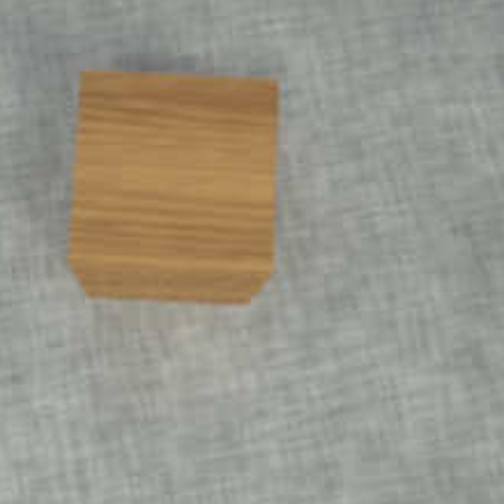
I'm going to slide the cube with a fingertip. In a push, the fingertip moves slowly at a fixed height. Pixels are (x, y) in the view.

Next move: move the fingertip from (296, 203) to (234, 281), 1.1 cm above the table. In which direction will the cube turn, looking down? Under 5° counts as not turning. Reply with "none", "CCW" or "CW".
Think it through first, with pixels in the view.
In the view, it goes mostly down.
The center of mass is at (172, 200). Projected to the push's height, it's at (171, 216).
The push's line passes right of the center of mass.
Pushing down, right of the center of mass, turns it clockwise.
Answer: CW
